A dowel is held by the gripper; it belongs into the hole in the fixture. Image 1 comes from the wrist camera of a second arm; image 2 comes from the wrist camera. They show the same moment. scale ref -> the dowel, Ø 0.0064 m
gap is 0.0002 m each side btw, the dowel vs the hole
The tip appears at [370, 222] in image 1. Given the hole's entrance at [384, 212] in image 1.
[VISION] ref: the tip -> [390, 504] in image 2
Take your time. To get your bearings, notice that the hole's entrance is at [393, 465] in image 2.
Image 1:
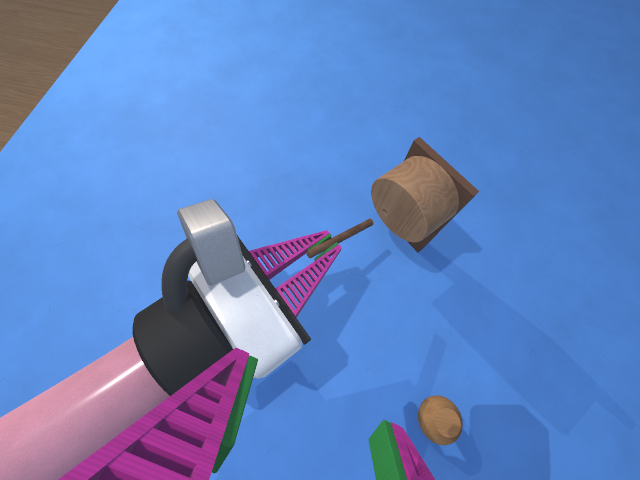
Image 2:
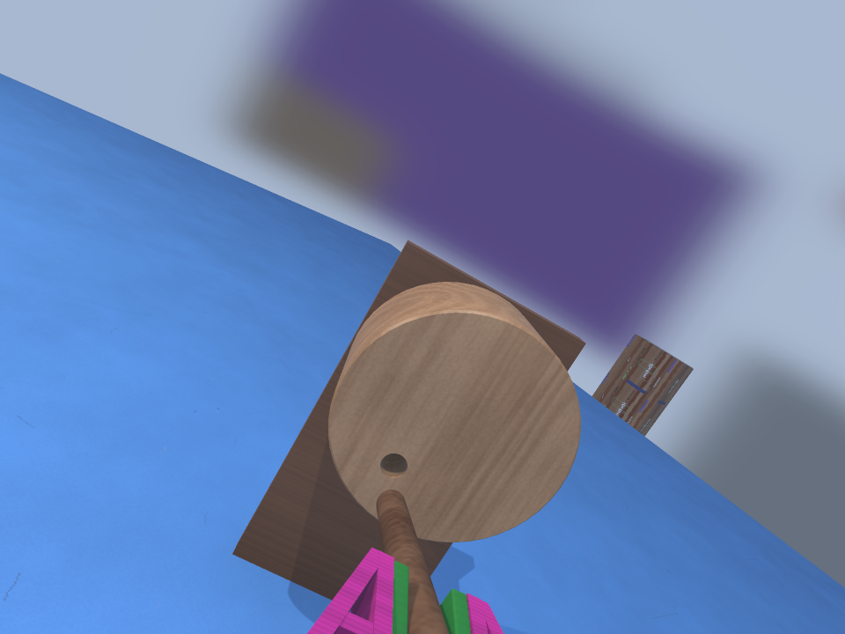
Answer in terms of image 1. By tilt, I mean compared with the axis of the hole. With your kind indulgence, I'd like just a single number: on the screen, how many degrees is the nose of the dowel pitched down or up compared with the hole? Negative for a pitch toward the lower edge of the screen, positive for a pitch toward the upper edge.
-6°
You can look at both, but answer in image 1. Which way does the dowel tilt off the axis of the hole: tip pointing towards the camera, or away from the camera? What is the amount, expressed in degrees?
16° away
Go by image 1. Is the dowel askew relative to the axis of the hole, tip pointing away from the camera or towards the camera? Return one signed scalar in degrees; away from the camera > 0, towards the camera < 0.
16
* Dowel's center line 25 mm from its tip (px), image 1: [350, 232]
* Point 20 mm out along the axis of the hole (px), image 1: [367, 224]
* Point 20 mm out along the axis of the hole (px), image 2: [390, 515]
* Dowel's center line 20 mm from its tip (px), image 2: [399, 539]
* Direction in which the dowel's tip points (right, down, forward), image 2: [-0.13, 0.04, 0.99]
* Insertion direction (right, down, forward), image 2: [-0.01, -0.24, 0.97]
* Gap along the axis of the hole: 16 mm
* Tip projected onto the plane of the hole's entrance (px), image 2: [393, 465]
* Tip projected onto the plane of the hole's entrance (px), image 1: [384, 212]
